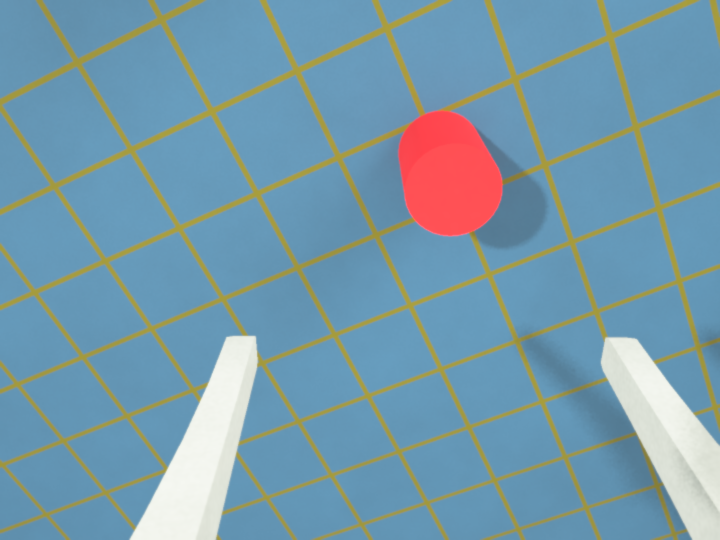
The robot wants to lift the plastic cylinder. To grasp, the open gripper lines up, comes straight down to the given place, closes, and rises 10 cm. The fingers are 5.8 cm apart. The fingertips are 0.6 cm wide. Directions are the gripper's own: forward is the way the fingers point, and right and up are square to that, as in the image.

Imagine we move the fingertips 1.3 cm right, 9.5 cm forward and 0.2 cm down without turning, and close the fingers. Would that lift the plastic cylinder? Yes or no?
Yes
